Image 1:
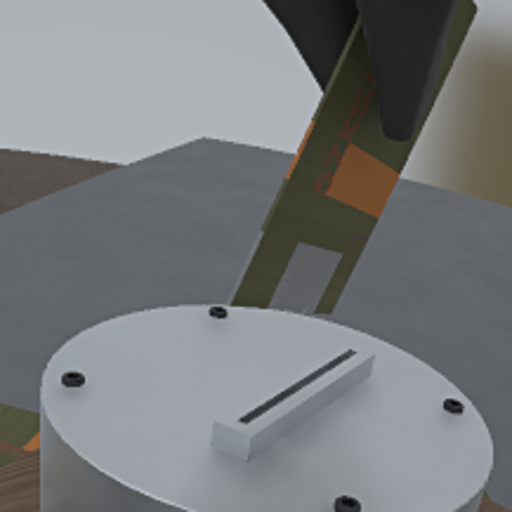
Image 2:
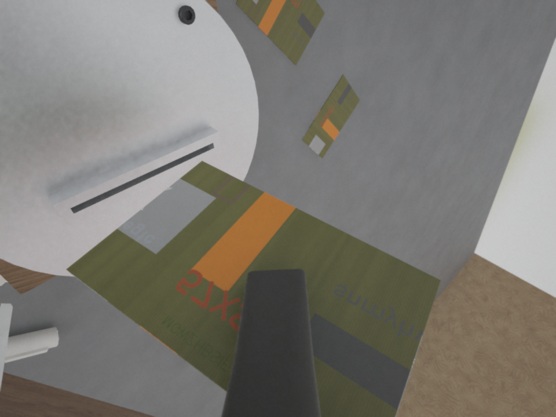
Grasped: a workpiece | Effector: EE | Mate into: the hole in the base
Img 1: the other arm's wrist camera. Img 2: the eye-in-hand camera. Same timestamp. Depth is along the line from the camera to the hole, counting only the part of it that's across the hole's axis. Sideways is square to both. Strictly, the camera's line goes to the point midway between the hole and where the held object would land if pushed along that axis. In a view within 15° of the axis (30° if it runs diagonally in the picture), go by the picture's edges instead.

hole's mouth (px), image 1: (303, 382)
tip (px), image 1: (285, 310)
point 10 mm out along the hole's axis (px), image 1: (310, 344)
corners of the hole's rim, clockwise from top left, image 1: (236, 420), (350, 349), (358, 352), (246, 424)
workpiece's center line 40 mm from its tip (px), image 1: (363, 147)
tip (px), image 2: (144, 207)
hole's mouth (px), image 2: (150, 174)
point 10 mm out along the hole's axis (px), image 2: (161, 186)
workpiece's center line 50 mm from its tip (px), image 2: (279, 288)
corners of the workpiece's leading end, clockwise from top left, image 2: (70, 265), (199, 162), (199, 164), (71, 267)
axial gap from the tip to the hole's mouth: 20.3 mm
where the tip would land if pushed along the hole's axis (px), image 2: (120, 180)
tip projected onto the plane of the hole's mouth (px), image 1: (272, 391)
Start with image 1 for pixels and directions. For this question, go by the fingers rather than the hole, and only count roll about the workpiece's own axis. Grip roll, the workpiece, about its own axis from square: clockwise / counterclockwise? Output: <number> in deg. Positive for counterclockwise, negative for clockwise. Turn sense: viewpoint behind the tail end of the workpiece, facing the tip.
2
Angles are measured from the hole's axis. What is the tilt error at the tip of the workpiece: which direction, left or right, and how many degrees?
Left, 17°
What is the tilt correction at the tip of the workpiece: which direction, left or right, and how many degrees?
Right, 17°
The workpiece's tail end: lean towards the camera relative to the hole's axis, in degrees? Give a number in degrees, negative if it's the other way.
-12
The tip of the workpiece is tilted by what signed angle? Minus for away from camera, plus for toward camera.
+12°
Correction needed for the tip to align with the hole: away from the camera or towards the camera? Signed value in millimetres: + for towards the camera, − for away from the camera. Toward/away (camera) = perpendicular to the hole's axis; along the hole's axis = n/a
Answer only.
-7.6
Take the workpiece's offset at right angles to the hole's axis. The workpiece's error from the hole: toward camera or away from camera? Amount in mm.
Toward camera, 7.6 mm.
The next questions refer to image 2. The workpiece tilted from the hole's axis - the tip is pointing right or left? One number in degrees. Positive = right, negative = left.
-14
